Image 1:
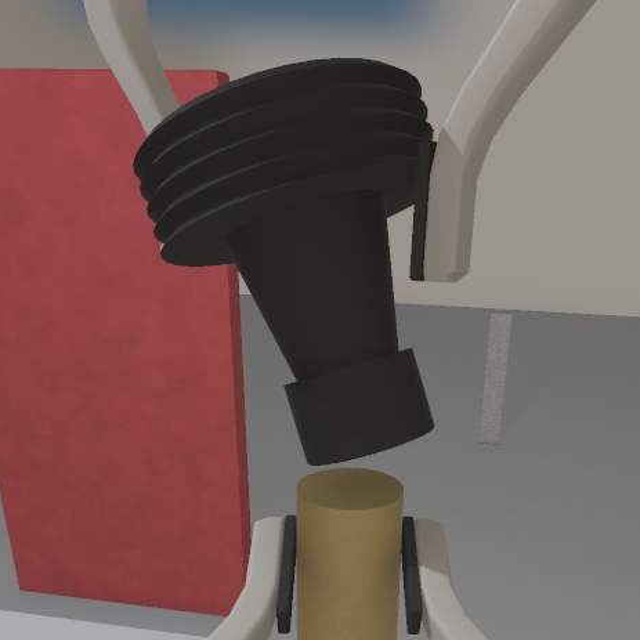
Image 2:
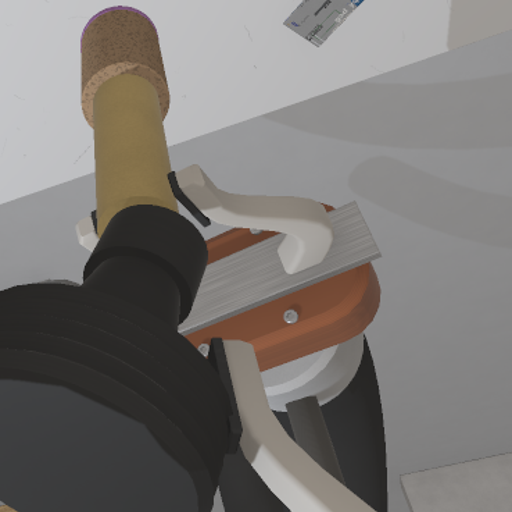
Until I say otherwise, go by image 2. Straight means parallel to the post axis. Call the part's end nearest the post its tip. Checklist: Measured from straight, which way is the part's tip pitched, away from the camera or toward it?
The tip is pitched 4° away from the camera.
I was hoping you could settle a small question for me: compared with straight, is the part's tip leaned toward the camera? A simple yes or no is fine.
No
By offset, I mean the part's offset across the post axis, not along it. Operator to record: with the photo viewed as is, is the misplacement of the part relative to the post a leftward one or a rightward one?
Rightward
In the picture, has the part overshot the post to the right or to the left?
It has overshot to the right.
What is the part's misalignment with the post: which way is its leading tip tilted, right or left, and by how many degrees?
Right, 21 degrees
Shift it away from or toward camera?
Away
